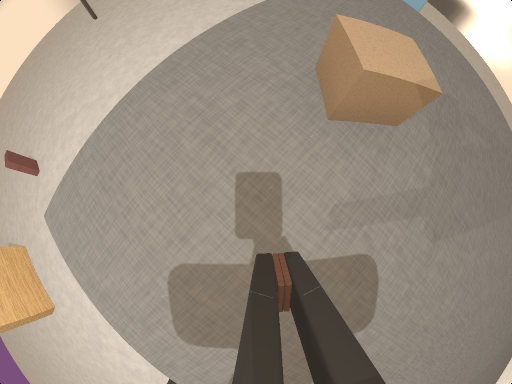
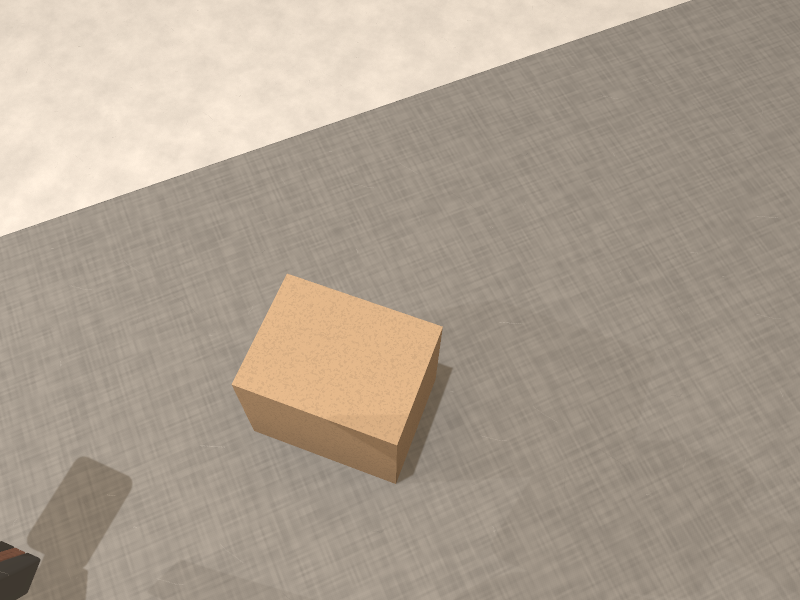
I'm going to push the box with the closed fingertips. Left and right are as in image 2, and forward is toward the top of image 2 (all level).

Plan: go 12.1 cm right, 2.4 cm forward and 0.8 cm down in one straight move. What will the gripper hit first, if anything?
Nothing
